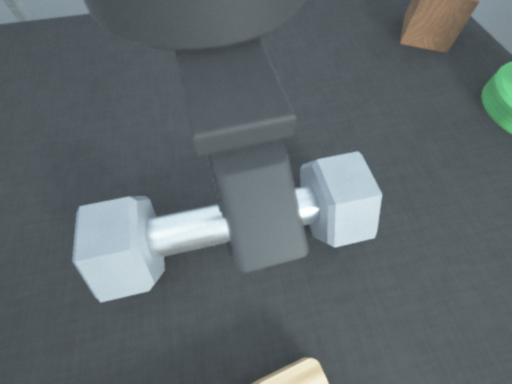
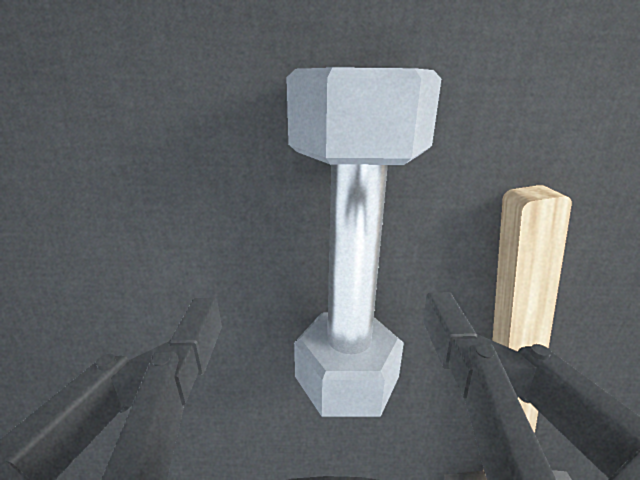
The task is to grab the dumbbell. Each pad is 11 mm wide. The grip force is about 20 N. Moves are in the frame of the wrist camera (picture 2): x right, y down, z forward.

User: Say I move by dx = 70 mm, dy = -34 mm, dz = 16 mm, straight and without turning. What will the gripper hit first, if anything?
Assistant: Nothing

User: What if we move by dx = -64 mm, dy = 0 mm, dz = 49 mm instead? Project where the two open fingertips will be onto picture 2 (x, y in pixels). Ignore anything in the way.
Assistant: (121, 292) and (268, 288)

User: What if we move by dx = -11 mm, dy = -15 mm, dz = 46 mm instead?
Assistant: (224, 262) and (374, 259)

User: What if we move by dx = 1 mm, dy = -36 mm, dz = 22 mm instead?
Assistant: (236, 217) and (410, 213)

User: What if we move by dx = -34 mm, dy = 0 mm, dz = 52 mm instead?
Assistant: (182, 291) and (326, 287)
